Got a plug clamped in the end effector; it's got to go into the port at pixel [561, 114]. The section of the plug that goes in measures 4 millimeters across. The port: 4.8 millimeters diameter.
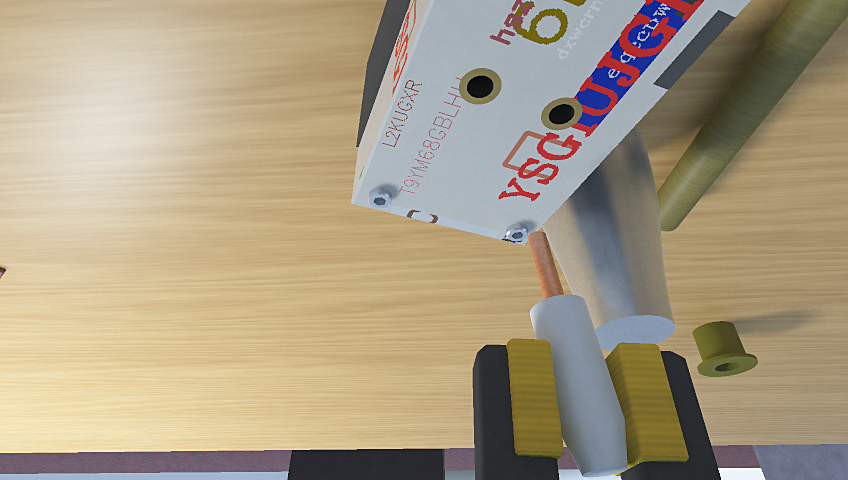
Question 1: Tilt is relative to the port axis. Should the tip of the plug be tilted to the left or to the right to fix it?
The tip should be tilted to the right.
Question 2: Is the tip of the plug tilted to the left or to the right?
The tip is tilted to the left.
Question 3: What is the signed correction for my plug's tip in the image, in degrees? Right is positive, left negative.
5°
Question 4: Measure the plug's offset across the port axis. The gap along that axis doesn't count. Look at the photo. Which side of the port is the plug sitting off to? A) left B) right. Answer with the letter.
A
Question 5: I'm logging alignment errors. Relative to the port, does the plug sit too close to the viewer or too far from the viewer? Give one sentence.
It sits too far from the viewer.
